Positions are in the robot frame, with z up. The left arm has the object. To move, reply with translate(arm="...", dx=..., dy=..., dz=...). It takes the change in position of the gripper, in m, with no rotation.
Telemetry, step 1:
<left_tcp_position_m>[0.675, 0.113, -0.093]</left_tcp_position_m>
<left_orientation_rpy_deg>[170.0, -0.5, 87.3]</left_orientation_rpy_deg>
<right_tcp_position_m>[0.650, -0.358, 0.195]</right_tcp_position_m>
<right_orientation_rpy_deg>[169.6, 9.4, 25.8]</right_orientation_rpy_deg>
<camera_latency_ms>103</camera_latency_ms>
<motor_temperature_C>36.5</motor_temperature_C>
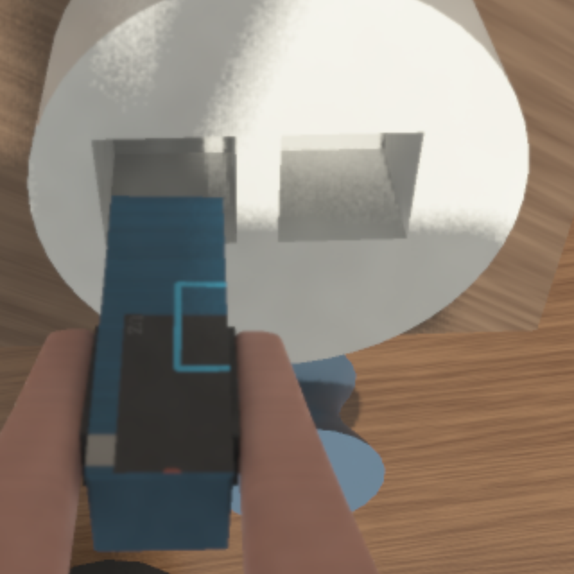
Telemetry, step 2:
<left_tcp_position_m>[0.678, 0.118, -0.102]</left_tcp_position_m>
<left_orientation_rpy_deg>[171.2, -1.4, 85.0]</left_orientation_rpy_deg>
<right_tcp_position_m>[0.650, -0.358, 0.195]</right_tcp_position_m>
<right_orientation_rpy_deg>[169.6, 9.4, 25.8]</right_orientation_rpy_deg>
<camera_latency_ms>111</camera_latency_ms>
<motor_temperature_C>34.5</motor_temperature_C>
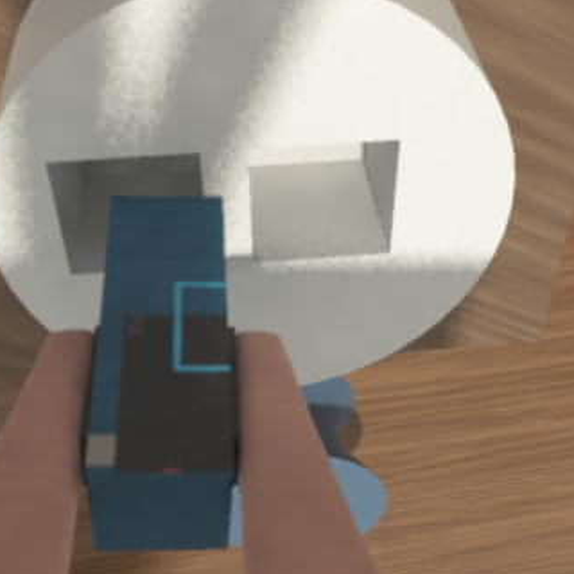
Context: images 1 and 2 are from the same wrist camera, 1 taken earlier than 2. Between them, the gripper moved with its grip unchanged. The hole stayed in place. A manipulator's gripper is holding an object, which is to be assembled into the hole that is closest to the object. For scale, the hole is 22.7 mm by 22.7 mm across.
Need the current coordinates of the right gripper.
[0.650, -0.358, 0.195]
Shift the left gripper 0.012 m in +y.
translate(arm="left", dx=0.000, dy=0.012, dz=0.000)
